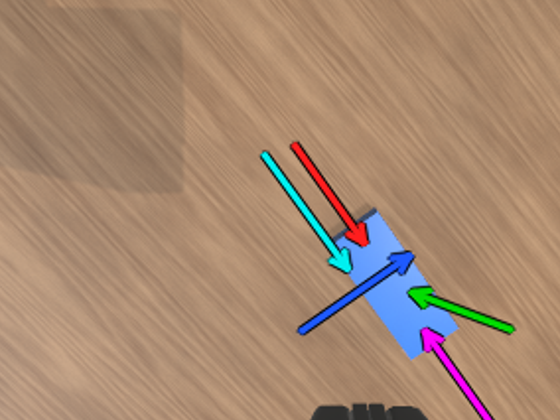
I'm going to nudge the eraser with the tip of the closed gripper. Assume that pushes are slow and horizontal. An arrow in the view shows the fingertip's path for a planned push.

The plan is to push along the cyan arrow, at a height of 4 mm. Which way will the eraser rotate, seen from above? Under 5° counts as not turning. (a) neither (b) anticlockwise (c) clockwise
b
